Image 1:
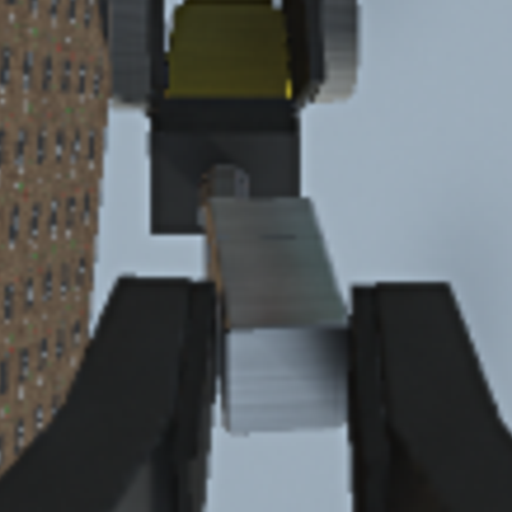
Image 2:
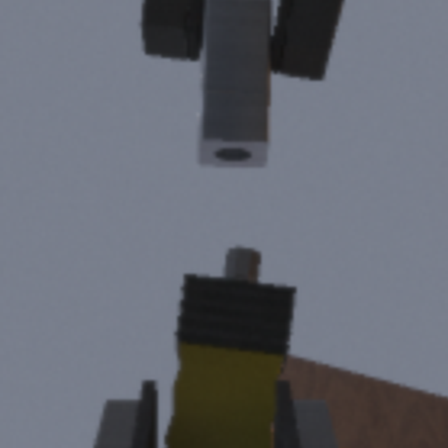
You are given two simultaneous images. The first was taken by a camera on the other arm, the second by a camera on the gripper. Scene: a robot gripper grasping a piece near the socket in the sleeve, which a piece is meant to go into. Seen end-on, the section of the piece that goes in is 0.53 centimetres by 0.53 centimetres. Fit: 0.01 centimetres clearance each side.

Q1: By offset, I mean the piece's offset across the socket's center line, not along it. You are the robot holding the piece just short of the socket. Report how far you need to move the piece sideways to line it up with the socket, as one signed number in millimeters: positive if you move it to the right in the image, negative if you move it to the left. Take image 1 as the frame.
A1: +2.9 mm

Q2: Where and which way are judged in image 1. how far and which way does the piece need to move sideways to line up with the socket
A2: 2.9 mm right

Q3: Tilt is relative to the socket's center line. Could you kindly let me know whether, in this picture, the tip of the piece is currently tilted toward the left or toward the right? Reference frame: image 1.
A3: The tip is tilted toward the left.

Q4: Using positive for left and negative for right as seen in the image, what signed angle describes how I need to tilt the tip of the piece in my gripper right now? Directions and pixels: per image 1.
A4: -6°

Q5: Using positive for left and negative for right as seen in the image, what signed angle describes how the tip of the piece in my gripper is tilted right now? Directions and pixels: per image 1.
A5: 6°

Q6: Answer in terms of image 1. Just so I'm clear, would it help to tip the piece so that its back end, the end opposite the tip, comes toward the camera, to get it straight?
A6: No

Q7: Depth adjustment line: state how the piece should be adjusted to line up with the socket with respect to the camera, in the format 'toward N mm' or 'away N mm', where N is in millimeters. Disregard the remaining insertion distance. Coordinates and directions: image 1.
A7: toward 3.2 mm

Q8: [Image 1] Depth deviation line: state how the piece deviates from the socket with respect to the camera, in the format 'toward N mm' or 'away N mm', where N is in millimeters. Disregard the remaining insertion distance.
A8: away 3.2 mm
